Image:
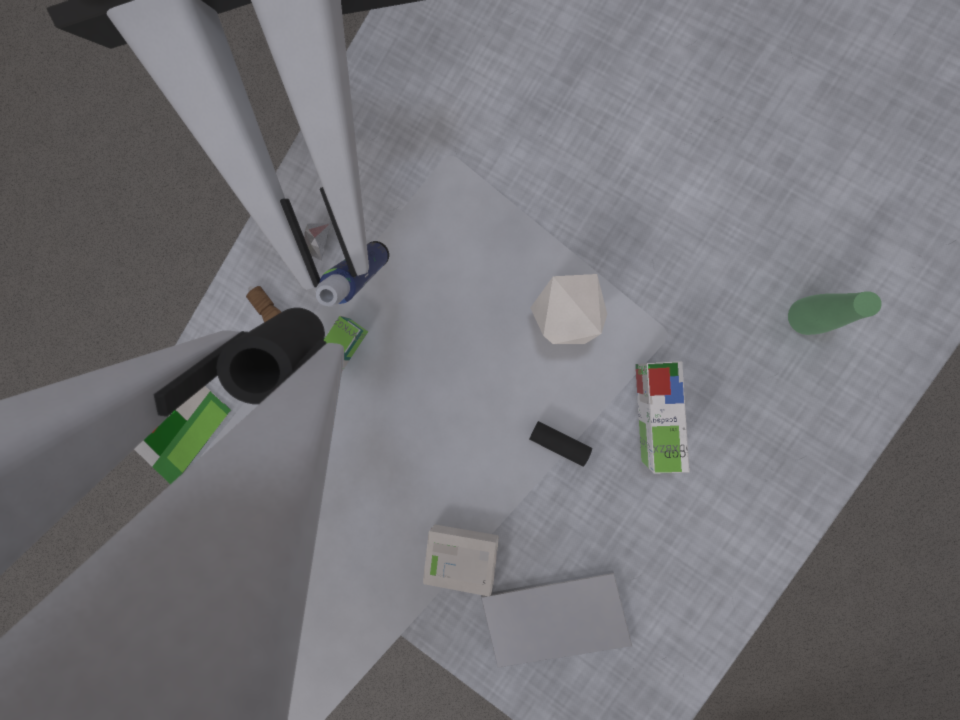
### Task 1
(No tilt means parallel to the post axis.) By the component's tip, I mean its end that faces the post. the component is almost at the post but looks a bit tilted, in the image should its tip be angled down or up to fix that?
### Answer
its tip should be angled up.

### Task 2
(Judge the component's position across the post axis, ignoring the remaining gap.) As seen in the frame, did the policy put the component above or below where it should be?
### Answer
Below

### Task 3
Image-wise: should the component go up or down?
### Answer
Up

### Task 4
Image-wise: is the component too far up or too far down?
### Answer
Too far down

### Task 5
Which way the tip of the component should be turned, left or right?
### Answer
It should be turned to the right.
